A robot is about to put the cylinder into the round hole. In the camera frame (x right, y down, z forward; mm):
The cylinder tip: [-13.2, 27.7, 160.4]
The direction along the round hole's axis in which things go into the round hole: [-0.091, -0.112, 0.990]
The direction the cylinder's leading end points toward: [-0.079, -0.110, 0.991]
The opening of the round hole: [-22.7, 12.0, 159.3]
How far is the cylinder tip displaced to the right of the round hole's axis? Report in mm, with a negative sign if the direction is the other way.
9.4

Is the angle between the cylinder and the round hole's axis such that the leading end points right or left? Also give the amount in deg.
0.7° right

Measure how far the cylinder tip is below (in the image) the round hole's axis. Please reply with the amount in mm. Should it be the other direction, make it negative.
15.7
